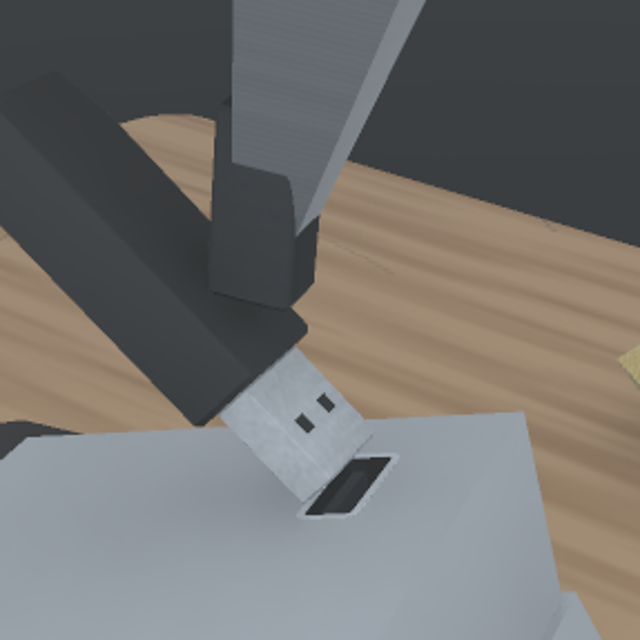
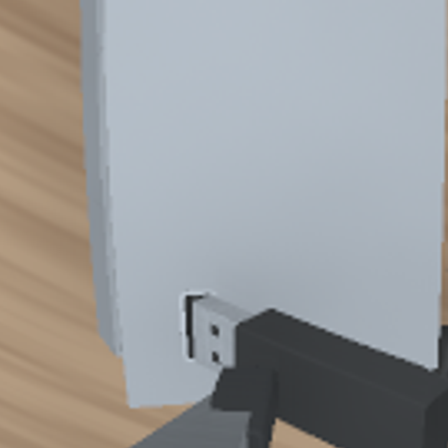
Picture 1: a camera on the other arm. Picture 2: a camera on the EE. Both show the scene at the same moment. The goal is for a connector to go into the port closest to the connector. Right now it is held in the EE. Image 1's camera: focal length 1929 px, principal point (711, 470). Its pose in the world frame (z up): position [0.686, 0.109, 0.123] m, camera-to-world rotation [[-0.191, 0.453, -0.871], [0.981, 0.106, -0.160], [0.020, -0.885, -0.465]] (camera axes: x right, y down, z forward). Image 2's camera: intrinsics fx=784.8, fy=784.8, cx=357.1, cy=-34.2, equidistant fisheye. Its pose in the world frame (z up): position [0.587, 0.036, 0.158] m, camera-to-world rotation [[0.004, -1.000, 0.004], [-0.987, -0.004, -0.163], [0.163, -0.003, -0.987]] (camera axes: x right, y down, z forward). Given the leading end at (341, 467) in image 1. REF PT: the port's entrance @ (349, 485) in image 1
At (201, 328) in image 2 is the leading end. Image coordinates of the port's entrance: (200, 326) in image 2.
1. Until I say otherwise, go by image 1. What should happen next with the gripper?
Swing the connector's rear end 29° right and 20° closer to the camera, pivoting on its leading end. Move the connector 0.8 mm farther from the camera. Then slide it straight in.

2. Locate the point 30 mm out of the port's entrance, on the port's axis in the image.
(278, 202)

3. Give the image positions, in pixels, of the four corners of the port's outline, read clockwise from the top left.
(348, 458), (393, 456), (350, 514), (303, 515)

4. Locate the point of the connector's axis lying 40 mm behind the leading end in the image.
(51, 163)

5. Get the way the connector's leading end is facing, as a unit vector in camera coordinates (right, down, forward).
[0.66, 0.73, 0.18]

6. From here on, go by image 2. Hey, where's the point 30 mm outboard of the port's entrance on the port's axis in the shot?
(231, 414)

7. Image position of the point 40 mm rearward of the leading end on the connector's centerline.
(397, 415)

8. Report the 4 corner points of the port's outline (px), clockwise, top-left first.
(183, 295), (212, 293), (216, 356), (188, 358)

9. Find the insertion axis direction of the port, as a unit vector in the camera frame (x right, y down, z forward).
[-0.32, 0.00, 0.95]

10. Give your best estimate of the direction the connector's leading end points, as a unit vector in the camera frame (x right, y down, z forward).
[-0.80, -0.05, 0.59]

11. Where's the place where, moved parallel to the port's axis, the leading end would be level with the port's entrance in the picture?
(199, 322)

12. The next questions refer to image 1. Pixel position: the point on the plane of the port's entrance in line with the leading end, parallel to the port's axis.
(346, 489)
